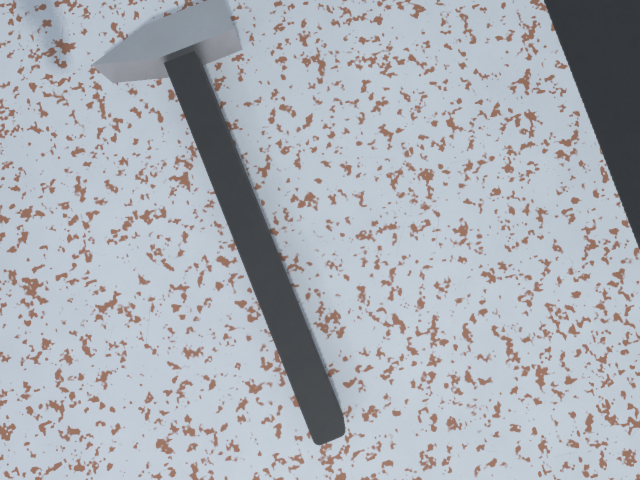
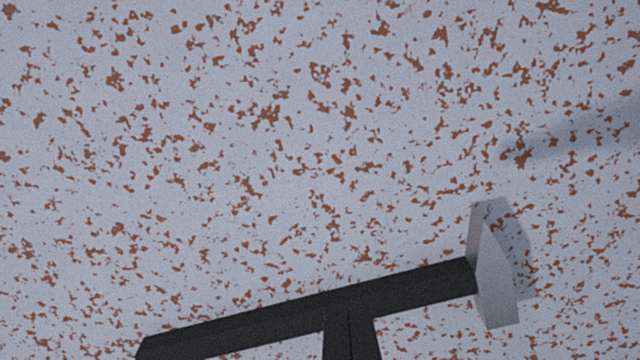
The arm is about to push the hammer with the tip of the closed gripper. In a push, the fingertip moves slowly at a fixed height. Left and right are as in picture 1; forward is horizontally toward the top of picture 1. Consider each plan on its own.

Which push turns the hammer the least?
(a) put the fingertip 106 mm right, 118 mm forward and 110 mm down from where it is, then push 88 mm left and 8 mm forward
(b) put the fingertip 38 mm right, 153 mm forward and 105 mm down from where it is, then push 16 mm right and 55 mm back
(b)
